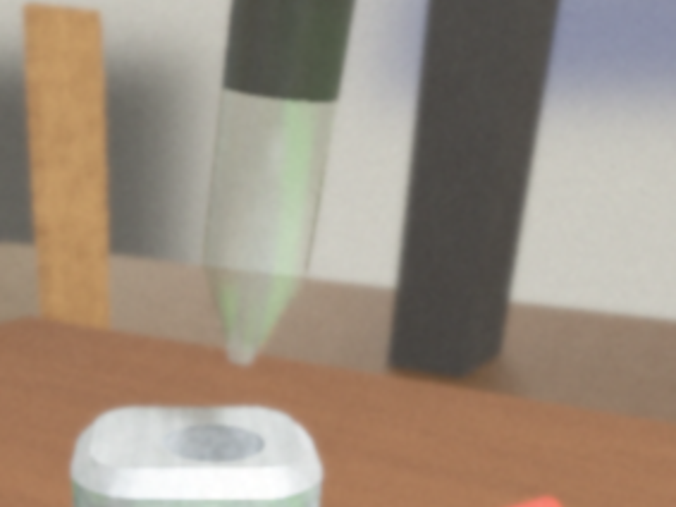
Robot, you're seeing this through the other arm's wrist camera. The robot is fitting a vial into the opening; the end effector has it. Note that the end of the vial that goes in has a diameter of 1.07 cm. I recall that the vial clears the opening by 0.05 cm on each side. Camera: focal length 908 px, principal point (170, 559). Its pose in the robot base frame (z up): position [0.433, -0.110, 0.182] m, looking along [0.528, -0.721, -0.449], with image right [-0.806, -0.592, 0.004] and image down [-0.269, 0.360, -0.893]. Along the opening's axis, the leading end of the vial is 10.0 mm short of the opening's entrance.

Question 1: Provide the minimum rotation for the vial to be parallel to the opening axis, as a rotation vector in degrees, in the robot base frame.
[1, 7, 0]

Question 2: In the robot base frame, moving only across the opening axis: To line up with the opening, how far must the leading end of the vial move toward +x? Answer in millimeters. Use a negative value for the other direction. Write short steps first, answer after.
Move to the right ≈ -2.7 mm, along [-0.84, -0.54, 0.00]
Move further from the camera ≈ 1.4 mm, along [0.54, -0.84, 0.04]
x: -2.7 × -0.84 + 1.4 × 0.54 = 3.0 mm
Final answer: 3.0

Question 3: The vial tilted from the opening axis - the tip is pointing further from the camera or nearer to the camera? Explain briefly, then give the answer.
If it were straight, the vial would be seen about 74° from end-on
It's seen about 69° from end-on
Its tail end leans 74 - 69 = 5° nearer to the camera, so its tip points further from the camera
Final answer: Further

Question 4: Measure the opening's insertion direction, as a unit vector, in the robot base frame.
[0.02, -0.03, -1.00]

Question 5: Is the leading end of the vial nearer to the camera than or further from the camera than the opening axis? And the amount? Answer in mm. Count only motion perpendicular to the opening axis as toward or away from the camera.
Nearer, 1.4 mm

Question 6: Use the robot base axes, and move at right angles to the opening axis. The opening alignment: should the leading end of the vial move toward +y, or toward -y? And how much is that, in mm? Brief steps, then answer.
Move to the right ≈ -2.7 mm, along [-0.84, -0.54, 0.00]
Move further from the camera ≈ 1.4 mm, along [0.54, -0.84, 0.04]
y: -2.7 × -0.54 + 1.4 × -0.84 = 0.3 mm
Final answer: +y, 0.3 mm

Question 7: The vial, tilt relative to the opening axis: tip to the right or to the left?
Left

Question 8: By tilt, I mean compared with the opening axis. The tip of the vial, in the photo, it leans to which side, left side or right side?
left
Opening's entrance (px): (213, 442)
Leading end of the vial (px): (241, 359)
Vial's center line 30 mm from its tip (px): (288, 34)
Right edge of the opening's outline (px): (265, 443)
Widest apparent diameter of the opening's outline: 103 px
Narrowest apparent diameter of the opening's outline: 38 px
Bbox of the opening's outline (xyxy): [162, 424, 265, 462]
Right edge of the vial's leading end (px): (253, 361)
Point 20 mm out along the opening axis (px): (218, 258)
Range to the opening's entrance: 10.3 cm
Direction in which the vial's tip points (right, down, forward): [-0.09, 0.83, 0.55]
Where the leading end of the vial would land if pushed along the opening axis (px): (237, 447)
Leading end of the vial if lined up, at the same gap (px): (215, 355)
